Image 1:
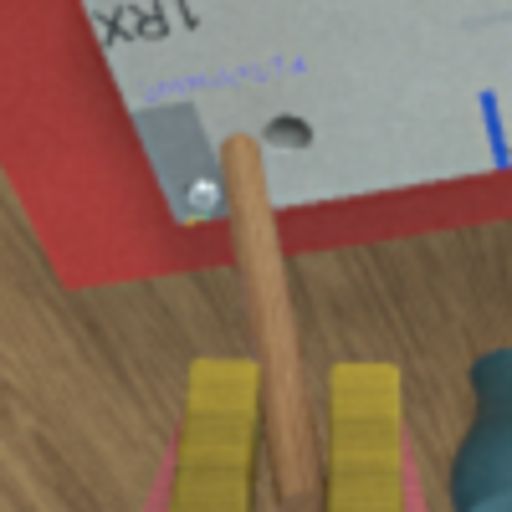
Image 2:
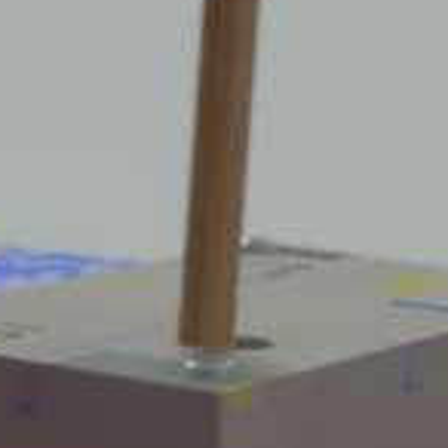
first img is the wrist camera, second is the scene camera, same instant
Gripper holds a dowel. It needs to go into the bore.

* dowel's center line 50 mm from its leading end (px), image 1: (286, 410)
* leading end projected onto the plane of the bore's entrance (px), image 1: (239, 147)
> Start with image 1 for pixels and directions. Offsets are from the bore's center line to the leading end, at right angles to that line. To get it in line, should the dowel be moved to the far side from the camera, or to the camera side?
To the camera side, 2.9 mm.
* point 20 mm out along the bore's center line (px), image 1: (280, 240)
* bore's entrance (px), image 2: (243, 343)
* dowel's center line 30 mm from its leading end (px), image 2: (229, 30)
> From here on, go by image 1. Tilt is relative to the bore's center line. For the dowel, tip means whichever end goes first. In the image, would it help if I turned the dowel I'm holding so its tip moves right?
Yes
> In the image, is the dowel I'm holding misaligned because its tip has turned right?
No
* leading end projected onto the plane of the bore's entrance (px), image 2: (204, 354)
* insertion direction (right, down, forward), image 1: [0.03, -0.57, 0.82]
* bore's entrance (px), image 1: (287, 135)
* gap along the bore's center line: 0.7 mm
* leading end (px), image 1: (239, 151)
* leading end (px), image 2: (204, 347)
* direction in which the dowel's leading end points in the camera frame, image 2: [-0.07, 0.99, 0.13]
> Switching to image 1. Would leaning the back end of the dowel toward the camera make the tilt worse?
Yes
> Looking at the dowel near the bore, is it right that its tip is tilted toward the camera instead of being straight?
No
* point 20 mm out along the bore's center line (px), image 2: (246, 137)
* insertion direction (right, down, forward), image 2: [0.01, 0.95, 0.32]
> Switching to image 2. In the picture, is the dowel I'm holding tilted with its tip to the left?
Yes
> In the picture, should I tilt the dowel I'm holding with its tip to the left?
No
